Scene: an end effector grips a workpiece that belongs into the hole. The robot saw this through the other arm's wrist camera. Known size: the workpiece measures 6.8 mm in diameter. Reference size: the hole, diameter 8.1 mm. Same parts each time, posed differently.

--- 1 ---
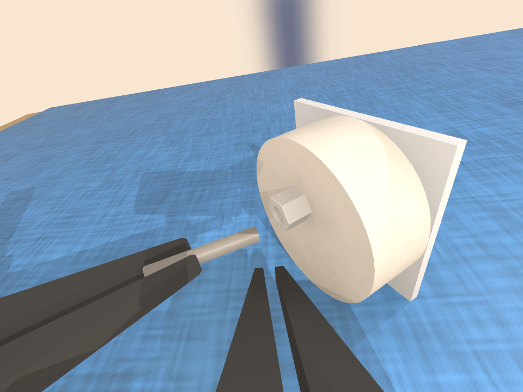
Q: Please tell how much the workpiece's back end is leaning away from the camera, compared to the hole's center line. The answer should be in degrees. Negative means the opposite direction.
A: +7
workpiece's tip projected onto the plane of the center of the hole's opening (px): [279, 221]

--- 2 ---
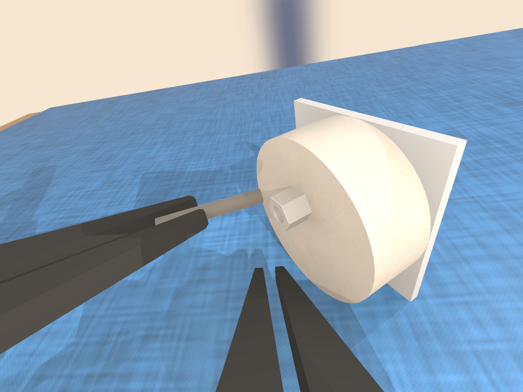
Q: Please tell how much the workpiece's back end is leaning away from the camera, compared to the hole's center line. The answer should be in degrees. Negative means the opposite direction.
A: +10
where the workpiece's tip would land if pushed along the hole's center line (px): [262, 194]

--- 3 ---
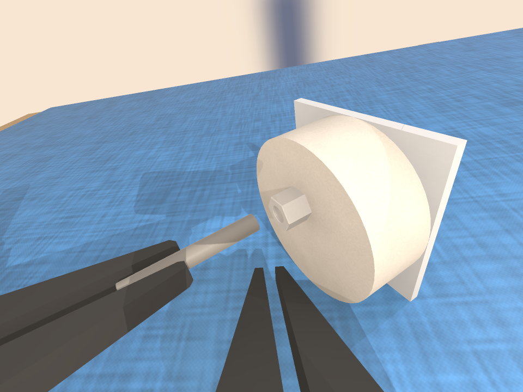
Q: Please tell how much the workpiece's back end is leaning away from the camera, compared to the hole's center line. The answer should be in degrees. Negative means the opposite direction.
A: -4
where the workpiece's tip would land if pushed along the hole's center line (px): [289, 204]

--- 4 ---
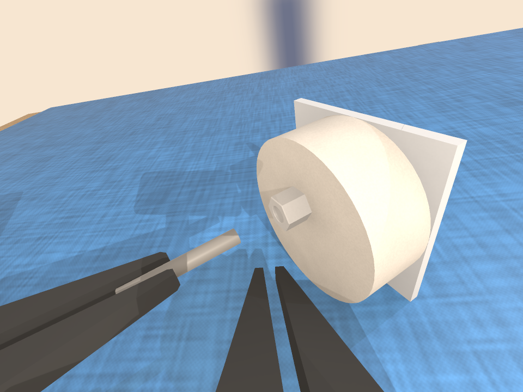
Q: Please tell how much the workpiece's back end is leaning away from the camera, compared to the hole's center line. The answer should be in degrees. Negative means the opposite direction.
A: 0
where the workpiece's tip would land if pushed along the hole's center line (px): [277, 214]

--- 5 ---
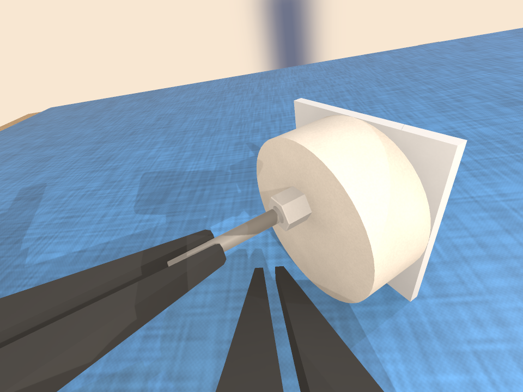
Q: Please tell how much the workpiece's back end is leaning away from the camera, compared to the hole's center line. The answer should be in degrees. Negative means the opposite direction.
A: 0
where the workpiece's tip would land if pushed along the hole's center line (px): [277, 214]

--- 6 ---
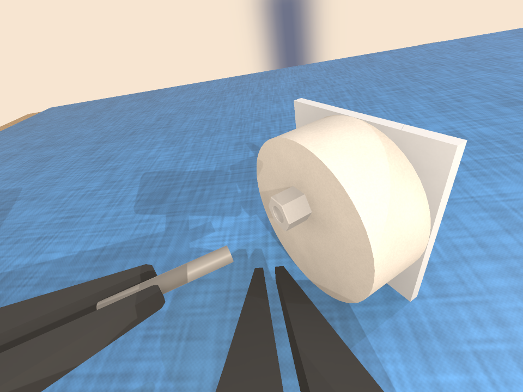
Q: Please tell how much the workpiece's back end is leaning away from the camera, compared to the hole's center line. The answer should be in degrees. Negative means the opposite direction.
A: +5
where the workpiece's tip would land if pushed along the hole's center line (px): [287, 222]

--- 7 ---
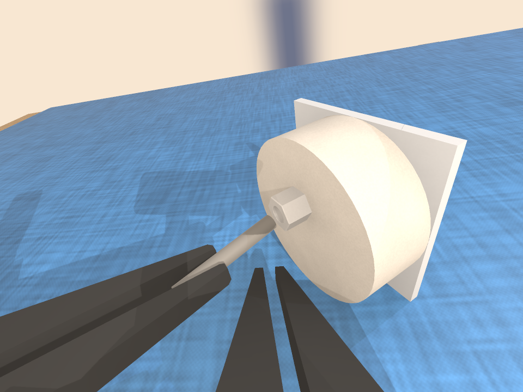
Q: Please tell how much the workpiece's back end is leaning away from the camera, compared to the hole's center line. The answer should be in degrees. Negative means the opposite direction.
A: -5
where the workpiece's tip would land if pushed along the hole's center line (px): [278, 217]

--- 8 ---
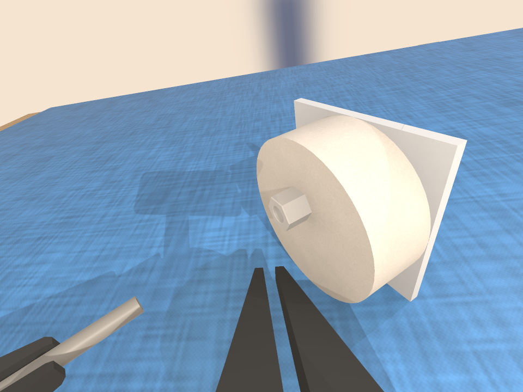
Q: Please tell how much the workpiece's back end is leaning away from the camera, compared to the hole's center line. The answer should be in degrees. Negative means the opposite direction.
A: -6
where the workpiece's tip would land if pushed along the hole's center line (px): [279, 228]
